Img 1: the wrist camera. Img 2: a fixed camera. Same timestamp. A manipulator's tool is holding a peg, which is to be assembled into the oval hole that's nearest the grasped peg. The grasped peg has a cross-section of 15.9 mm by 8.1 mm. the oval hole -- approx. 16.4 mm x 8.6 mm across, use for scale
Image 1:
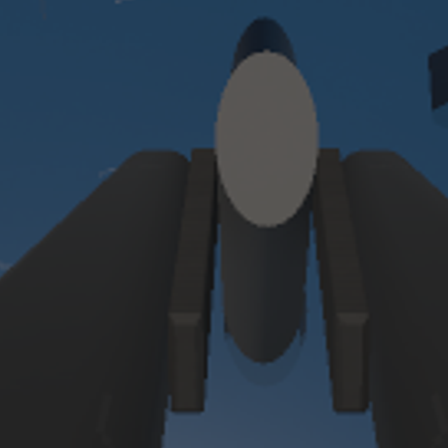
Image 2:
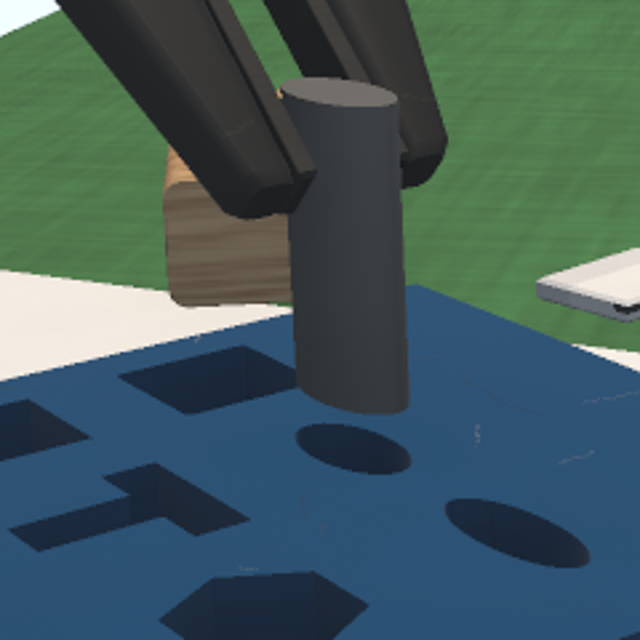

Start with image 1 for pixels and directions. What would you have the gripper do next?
It's lined up and straight, so push it straight in.

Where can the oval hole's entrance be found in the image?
x=265, y=309

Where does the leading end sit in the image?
x=263, y=286

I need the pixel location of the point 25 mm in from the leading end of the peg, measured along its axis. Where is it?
x=266, y=164

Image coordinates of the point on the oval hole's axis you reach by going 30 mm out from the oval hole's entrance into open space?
x=267, y=169

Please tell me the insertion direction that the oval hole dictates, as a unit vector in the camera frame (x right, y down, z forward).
[0.00, 0.48, 0.88]

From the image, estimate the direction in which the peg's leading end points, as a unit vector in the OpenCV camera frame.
[-0.01, 0.48, 0.88]

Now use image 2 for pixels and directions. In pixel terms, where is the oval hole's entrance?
x=352, y=448

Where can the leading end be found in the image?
x=352, y=391

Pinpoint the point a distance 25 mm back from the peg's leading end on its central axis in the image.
x=340, y=141

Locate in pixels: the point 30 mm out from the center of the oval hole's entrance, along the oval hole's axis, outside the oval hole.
x=340, y=150

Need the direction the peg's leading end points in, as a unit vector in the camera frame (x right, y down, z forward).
[0.02, 0.96, 0.27]

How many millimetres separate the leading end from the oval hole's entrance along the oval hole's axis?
5.9 mm

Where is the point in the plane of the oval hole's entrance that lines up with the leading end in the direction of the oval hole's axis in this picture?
x=354, y=447

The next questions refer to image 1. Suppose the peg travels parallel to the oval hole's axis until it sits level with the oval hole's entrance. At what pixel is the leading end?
x=262, y=309
